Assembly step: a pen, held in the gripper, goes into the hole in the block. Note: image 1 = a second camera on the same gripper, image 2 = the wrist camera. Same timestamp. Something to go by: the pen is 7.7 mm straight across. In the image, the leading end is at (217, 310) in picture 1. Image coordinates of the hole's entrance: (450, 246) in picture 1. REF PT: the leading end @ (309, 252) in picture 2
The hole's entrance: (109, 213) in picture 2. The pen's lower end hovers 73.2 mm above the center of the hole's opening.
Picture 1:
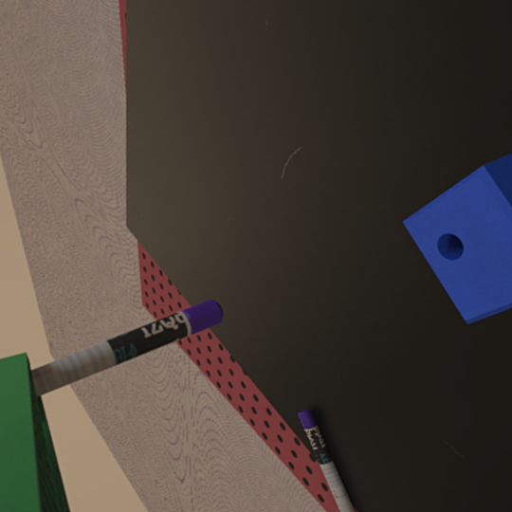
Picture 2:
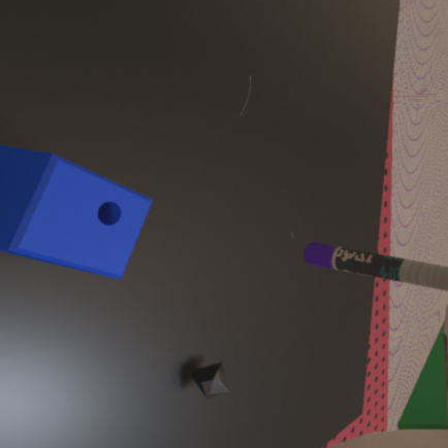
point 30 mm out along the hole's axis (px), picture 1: (365, 284)
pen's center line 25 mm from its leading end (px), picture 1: (140, 341)
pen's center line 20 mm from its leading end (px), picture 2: (363, 262)
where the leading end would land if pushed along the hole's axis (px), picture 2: (136, 219)
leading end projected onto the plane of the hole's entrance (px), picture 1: (427, 220)

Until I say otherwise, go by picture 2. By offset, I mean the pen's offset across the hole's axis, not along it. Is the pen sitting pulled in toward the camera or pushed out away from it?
Pushed out away from the camera, 10.5 mm.

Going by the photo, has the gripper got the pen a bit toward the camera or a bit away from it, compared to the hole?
A bit away from the camera, 10.5 mm.

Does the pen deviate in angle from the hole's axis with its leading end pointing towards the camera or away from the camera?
towards

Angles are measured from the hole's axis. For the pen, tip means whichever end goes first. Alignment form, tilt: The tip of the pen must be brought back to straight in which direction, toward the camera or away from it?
The tip must be brought back 2° away from the camera.
